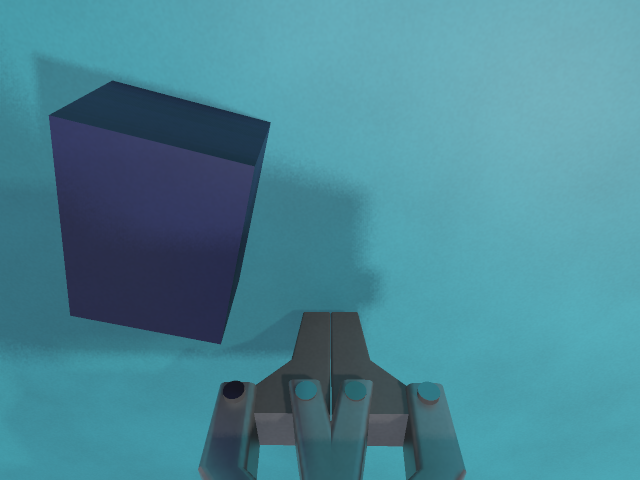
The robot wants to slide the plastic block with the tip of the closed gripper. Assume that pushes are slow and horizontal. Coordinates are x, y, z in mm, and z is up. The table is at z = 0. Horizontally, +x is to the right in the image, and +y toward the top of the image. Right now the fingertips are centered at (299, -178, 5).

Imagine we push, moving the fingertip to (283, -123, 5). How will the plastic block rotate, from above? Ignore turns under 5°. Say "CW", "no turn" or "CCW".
CCW
